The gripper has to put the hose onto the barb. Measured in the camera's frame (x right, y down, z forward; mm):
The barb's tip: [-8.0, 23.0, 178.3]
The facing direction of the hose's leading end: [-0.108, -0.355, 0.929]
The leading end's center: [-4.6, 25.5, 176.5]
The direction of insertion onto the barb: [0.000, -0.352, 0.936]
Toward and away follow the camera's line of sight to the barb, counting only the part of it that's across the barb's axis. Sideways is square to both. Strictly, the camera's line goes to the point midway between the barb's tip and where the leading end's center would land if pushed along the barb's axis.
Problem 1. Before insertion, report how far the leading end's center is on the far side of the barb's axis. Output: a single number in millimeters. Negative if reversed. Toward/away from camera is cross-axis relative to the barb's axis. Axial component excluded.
1
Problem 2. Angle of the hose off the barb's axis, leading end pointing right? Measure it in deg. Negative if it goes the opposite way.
-6.2
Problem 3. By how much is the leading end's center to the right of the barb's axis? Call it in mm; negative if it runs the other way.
3
